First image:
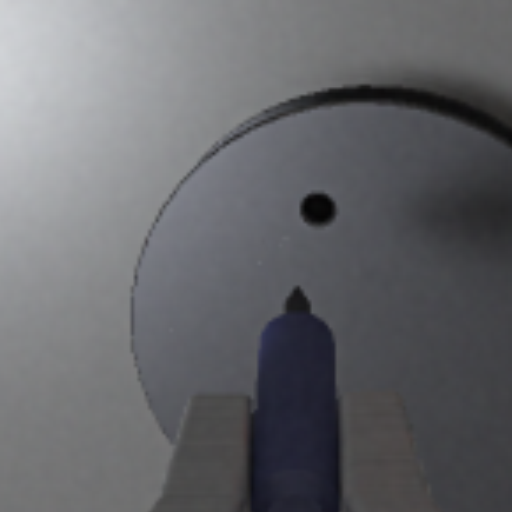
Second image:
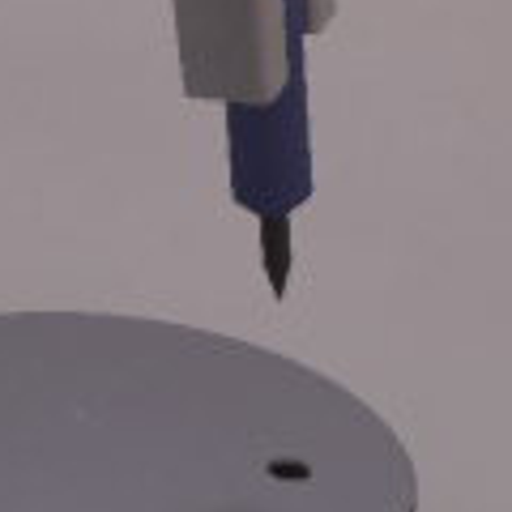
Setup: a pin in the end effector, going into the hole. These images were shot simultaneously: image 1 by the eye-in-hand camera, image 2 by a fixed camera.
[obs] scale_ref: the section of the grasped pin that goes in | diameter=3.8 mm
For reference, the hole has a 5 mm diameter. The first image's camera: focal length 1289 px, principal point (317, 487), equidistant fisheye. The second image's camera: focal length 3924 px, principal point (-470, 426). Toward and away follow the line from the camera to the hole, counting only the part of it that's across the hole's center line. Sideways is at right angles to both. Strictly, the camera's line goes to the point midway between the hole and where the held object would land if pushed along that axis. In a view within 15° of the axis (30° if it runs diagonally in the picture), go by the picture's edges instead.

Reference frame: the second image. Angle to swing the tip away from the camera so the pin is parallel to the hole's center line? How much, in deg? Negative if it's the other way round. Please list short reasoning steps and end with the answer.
If it were straight, the pin would be seen about 64° from end-on
It's seen about 58° from end-on
Its back end leans 64 - 58 = 6° toward the camera, so its tip points away from the camera
Answer: -6
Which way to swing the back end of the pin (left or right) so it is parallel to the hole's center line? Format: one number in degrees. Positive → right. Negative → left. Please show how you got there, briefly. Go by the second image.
Tip at (279, 299)
20 mm back along its center line: (270, 166)
If it were straight, that would be at (297, 159)
The difference has a component of 25.4 px left
At about 7.95 px/mm, that's 25.4 / 7.95 = 3.2 mm
Its back end leans asin(3.2 / 20) = 9° that way, so its tip points right
Answer: 9
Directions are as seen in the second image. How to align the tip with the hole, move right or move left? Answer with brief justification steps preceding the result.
Tip at (279, 299), hole at (289, 469)
Gap along the axis ≈ 24.6 mm
Pushed straight in, it lands at (259, 463)
Its miss has a component of 30.3 px left
Scale that way ≈ 7.63 px/mm
Offset = 30.3 / 7.63 = 4.0 mm
Answer: Right
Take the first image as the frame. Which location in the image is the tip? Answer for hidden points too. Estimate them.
(297, 287)
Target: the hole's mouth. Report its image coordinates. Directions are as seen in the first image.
(318, 210)
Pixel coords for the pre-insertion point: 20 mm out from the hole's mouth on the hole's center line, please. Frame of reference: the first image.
(299, 250)
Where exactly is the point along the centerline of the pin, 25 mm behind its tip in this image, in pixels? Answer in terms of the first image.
(296, 378)
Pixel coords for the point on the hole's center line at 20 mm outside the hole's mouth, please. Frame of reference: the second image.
(306, 336)
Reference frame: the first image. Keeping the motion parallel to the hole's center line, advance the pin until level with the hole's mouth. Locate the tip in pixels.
(320, 233)
